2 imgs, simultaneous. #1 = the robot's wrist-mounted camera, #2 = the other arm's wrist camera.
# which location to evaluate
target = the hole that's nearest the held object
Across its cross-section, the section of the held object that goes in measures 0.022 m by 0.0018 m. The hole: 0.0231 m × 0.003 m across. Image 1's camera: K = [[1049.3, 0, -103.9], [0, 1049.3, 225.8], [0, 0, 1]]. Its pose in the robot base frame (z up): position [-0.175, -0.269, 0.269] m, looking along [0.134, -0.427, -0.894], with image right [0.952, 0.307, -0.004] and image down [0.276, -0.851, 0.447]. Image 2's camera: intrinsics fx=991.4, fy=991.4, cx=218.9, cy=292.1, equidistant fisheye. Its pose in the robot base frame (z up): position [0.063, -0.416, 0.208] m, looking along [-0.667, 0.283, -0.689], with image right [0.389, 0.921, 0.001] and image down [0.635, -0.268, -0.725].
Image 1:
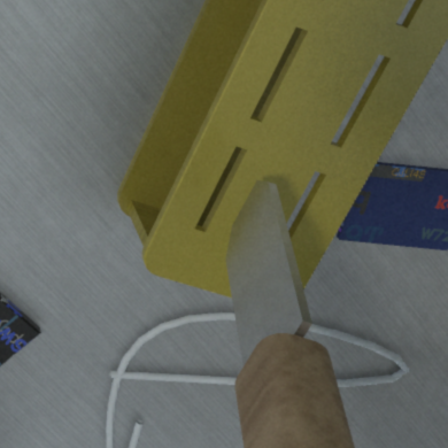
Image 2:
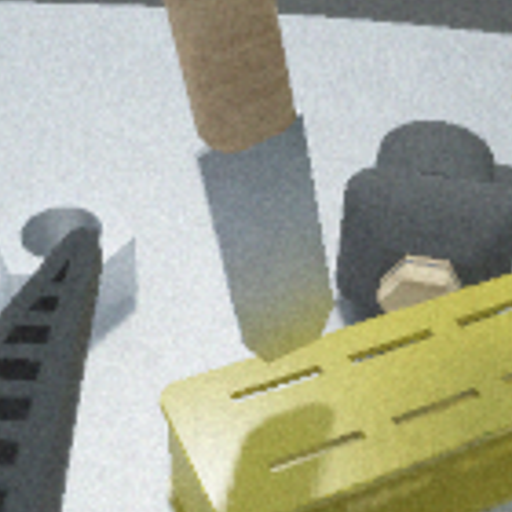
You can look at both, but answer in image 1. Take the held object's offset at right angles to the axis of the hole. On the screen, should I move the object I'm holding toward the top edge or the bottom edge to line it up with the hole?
bottom
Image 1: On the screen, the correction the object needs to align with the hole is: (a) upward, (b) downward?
(b) downward
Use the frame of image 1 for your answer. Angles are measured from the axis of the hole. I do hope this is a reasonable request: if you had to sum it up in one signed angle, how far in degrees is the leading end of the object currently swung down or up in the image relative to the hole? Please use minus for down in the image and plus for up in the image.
+7°
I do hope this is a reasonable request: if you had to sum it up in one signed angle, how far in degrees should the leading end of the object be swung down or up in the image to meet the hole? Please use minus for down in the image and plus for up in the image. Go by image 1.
-7°
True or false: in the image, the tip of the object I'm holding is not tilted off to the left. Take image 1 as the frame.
True
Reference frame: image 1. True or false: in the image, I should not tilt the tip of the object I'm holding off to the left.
False
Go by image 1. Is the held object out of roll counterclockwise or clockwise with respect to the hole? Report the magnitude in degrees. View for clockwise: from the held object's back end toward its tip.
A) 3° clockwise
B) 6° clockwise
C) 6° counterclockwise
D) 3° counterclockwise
D
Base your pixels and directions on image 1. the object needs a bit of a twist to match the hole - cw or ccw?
cw
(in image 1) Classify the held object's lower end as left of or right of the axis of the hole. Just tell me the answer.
right
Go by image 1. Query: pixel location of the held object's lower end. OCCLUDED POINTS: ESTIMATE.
[246, 203]
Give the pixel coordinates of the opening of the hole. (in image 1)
[220, 190]
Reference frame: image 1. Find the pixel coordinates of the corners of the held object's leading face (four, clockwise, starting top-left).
[257, 180], [260, 181], [235, 226], [232, 225]
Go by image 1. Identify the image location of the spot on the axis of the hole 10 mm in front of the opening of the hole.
[232, 207]
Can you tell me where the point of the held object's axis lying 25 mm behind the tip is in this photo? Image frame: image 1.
[259, 266]
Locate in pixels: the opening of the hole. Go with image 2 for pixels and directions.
[277, 383]
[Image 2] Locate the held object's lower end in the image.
[293, 350]
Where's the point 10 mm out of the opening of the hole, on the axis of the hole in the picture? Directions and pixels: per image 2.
[279, 354]
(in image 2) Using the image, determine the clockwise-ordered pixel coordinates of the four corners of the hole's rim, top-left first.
[228, 394], [319, 364], [325, 373], [233, 403]
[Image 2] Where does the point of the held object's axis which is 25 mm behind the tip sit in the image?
[276, 264]
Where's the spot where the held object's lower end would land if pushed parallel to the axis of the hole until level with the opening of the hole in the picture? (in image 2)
[290, 385]
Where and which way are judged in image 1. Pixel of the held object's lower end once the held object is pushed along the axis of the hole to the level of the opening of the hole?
[231, 182]
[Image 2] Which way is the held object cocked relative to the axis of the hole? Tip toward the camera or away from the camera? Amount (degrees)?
1° toward
